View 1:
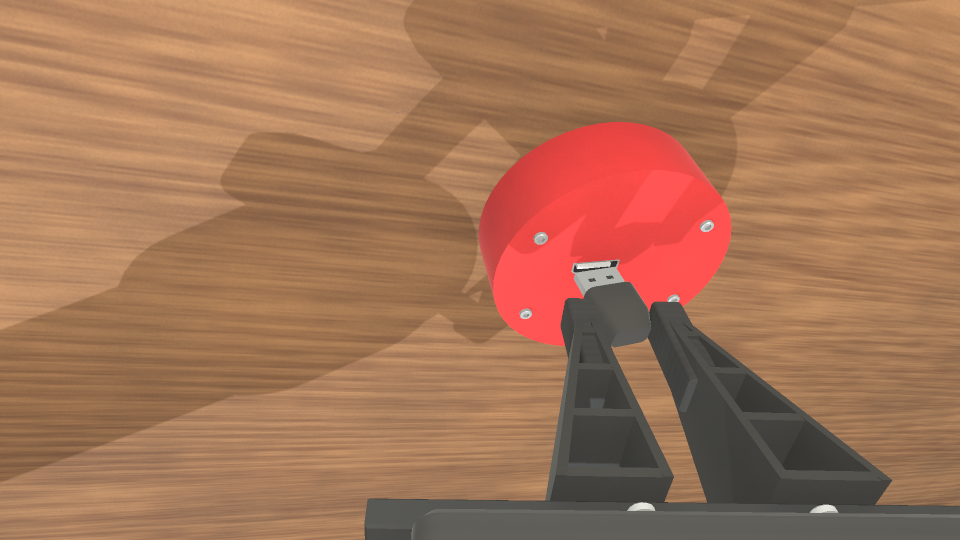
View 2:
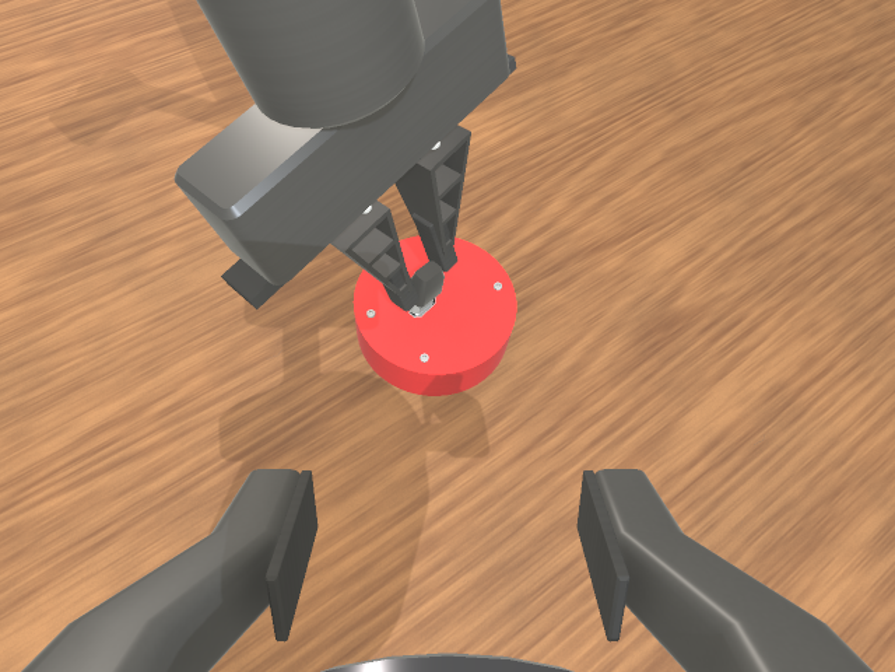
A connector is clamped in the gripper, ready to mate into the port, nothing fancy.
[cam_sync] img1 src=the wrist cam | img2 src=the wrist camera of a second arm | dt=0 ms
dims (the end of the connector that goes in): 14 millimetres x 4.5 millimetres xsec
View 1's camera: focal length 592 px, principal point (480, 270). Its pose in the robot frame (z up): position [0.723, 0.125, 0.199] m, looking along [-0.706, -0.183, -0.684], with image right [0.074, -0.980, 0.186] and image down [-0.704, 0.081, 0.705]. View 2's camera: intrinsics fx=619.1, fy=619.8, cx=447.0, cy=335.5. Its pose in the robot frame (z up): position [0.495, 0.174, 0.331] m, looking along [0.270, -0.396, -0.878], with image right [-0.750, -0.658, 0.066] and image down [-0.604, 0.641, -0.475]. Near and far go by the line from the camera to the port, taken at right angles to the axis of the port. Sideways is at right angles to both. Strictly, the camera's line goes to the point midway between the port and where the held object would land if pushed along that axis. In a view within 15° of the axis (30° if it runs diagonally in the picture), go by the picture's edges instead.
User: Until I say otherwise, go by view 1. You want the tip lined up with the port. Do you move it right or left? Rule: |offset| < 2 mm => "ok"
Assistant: ok
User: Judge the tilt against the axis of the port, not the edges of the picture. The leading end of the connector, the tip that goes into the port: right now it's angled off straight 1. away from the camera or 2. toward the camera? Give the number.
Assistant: 2
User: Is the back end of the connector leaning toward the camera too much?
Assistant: No
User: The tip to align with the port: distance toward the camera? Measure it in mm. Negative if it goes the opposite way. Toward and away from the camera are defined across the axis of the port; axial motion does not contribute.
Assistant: -1
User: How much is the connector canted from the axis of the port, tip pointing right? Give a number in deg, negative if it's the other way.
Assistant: -6
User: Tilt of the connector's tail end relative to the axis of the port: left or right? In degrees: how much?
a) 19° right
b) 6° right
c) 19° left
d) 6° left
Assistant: b
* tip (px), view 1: (593, 274)
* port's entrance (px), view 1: (594, 268)
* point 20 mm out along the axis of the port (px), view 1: (616, 315)
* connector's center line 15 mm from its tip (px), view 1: (614, 308)
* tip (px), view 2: (422, 305)
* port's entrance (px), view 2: (423, 306)
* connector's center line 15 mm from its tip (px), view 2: (425, 286)
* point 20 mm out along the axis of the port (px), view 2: (425, 283)
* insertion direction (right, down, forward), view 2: [-0.07, 0.47, 0.88]
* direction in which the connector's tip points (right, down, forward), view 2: [-0.14, 0.54, 0.83]
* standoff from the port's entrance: 3 mm
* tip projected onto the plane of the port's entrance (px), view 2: (422, 308)
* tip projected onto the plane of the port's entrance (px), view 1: (591, 268)
